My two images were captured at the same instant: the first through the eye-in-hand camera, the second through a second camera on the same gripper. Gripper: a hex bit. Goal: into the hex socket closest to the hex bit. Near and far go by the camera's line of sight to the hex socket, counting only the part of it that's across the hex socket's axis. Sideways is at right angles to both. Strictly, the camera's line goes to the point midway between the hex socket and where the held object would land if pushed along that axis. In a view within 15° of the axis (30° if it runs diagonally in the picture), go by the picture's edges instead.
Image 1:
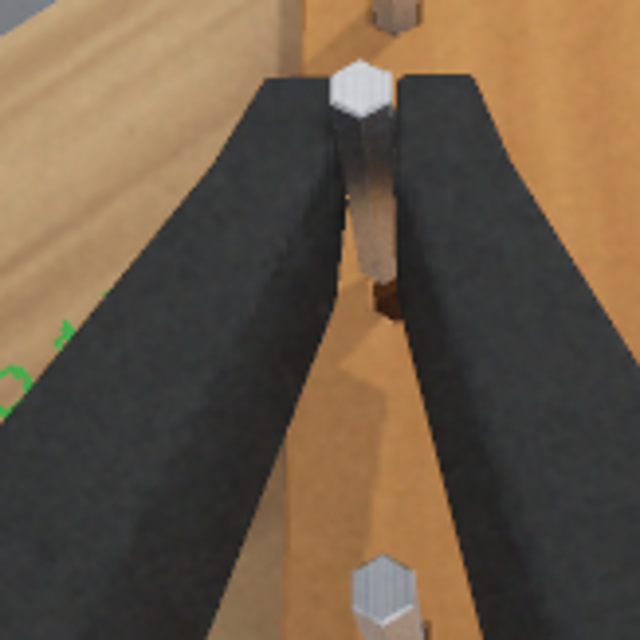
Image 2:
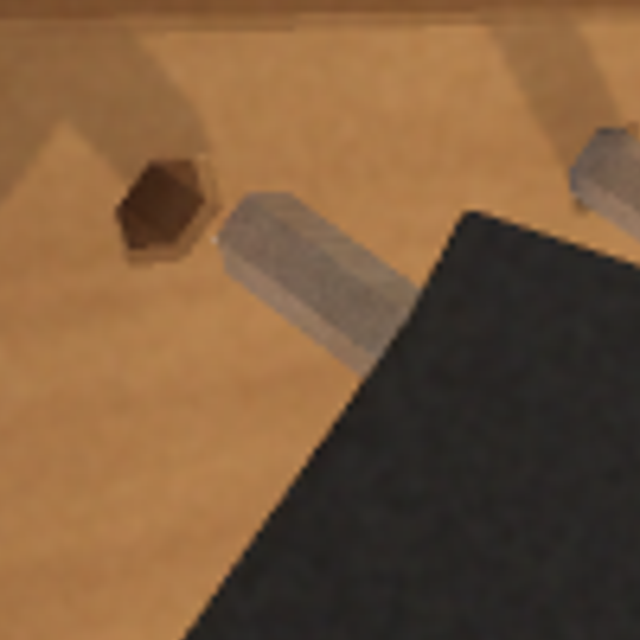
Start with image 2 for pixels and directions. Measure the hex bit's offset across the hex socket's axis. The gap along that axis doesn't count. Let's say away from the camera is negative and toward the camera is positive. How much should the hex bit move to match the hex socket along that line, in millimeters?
+0.8 mm
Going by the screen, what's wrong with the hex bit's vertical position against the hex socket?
It's high
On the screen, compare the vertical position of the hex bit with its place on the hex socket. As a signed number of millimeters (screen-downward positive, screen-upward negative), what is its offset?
-1.7 mm
